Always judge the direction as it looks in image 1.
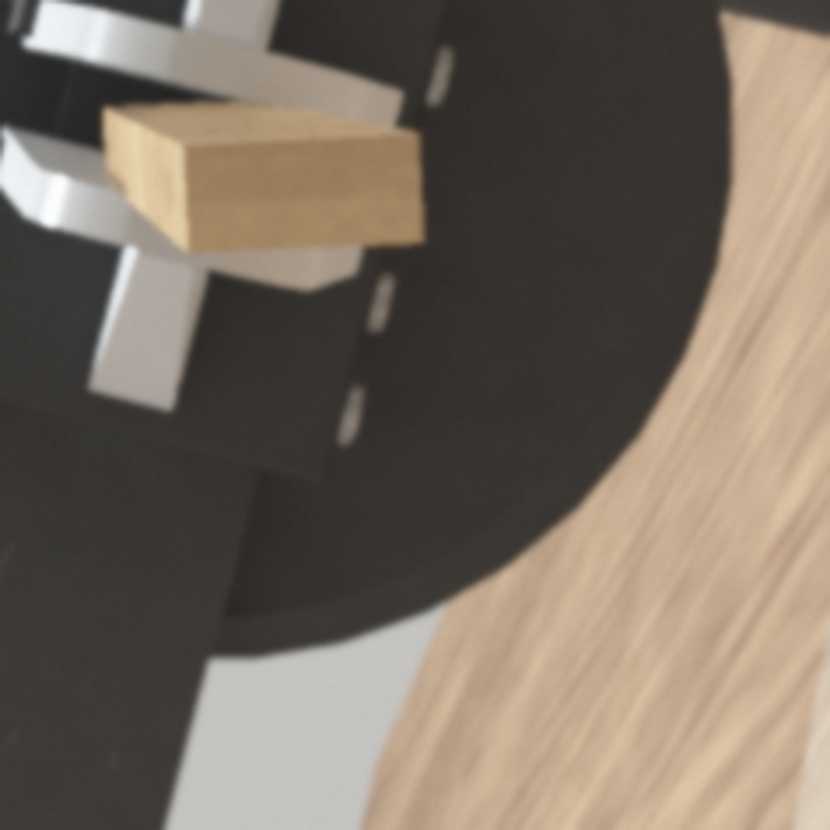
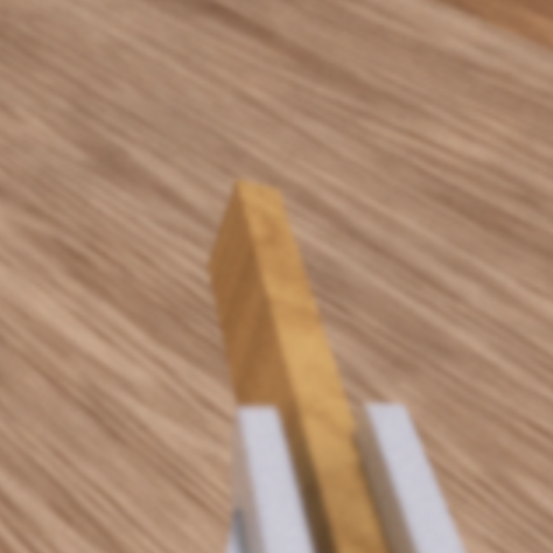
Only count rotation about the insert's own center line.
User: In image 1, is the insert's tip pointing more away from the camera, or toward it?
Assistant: toward

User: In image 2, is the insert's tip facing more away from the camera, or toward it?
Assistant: away

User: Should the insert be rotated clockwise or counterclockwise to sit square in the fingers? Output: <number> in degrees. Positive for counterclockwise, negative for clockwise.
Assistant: -17
